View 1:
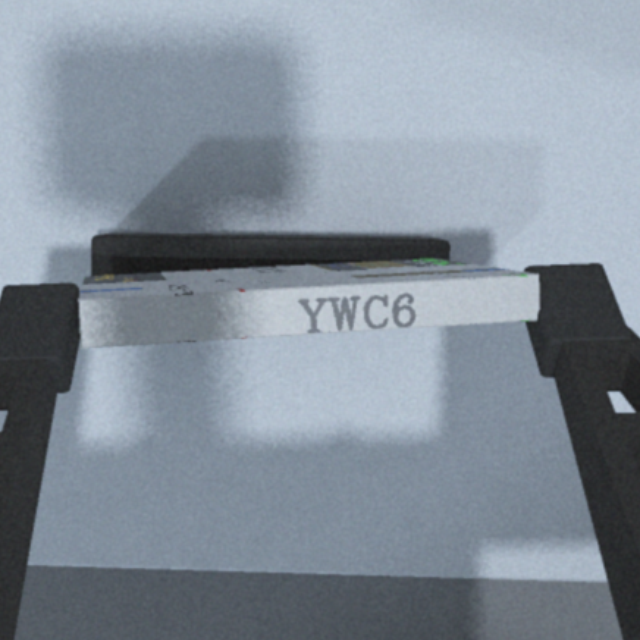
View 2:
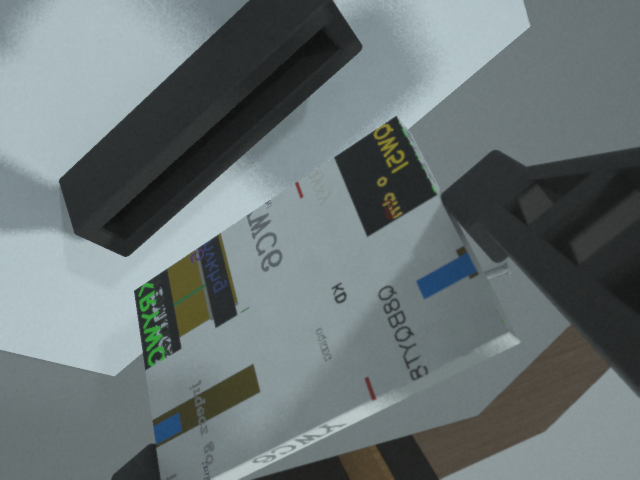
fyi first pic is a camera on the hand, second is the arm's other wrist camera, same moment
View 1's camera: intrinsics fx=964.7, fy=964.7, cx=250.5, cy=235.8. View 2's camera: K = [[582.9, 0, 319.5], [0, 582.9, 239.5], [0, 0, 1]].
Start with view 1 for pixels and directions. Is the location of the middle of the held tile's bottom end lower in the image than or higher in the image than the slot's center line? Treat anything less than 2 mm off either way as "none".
none

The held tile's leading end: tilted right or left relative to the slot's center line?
Left

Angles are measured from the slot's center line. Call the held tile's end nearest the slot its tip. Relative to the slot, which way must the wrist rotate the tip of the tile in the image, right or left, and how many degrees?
Right, 11 degrees

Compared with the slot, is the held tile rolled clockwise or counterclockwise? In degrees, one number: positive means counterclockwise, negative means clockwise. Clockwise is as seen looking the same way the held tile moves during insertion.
+3

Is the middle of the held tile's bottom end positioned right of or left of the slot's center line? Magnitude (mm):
0.1 mm right

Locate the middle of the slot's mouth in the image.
(268, 276)

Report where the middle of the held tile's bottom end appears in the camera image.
(265, 285)

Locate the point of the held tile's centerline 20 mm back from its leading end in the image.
(289, 296)

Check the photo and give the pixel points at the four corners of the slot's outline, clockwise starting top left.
(111, 256), (428, 261), (427, 297), (111, 292)

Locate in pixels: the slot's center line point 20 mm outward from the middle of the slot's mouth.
(265, 285)

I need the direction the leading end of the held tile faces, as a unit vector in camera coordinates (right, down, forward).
[-0.15, -0.03, 0.99]

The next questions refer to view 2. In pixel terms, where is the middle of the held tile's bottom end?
(263, 216)

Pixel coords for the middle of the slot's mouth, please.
(219, 141)

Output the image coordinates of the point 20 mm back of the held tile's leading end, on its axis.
(292, 313)

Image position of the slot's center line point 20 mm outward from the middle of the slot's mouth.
(257, 206)

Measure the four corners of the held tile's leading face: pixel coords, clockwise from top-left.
(133, 289), (395, 114), (410, 132), (156, 298)

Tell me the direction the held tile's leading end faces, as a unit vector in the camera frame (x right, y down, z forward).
[-0.29, -0.80, 0.53]

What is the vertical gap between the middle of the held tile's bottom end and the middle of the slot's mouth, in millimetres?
22.5

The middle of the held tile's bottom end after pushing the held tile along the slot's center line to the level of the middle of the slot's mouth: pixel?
(219, 142)

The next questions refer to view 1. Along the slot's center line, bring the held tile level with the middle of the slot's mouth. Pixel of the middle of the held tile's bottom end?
(269, 275)

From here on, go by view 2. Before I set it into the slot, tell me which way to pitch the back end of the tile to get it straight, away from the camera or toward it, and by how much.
Toward the camera by 4°
